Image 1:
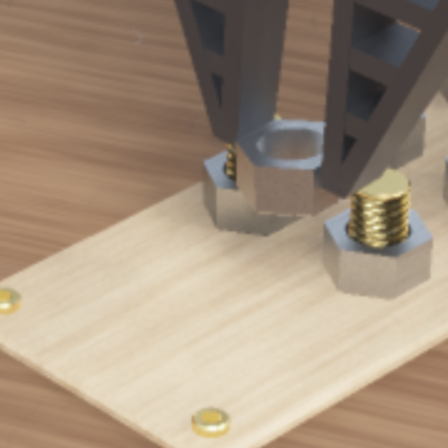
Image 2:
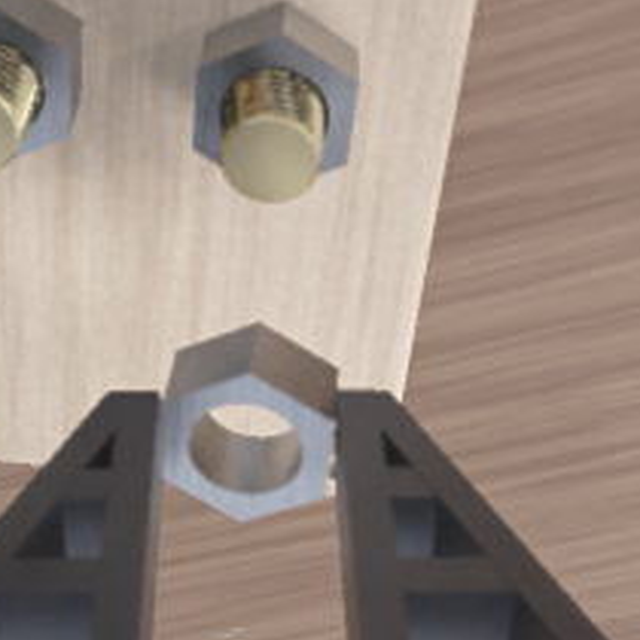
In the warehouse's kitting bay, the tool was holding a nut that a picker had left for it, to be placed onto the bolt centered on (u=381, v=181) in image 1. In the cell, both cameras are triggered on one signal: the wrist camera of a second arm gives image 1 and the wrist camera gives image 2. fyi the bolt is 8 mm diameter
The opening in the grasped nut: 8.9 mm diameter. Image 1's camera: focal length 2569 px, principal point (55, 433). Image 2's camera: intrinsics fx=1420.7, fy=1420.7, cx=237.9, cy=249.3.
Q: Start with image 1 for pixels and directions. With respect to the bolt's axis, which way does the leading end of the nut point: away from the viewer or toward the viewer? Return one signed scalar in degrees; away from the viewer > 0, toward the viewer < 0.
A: -2
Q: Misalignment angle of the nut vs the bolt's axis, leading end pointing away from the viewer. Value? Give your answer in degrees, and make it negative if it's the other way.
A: -2
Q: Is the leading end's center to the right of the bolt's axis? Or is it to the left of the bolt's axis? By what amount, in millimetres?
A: Left, 11.1 mm
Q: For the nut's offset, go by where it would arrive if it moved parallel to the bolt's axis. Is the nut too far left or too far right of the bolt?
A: left
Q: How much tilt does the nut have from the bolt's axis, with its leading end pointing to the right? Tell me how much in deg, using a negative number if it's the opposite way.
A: 3
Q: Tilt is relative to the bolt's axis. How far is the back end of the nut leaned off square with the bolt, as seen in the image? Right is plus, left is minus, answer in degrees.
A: -3°
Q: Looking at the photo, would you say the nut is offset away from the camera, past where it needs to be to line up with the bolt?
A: No
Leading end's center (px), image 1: (294, 192)
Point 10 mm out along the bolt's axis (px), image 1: (385, 114)
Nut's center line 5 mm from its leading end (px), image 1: (293, 156)
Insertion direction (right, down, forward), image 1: [0.02, 0.81, 0.58]
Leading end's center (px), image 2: (255, 393)
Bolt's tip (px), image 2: (269, 162)
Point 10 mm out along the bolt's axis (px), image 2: (263, 232)
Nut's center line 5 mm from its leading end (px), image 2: (248, 435)
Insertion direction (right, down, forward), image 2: [0.06, -0.55, 0.84]
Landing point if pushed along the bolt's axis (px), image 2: (259, 348)
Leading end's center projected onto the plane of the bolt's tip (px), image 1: (292, 232)
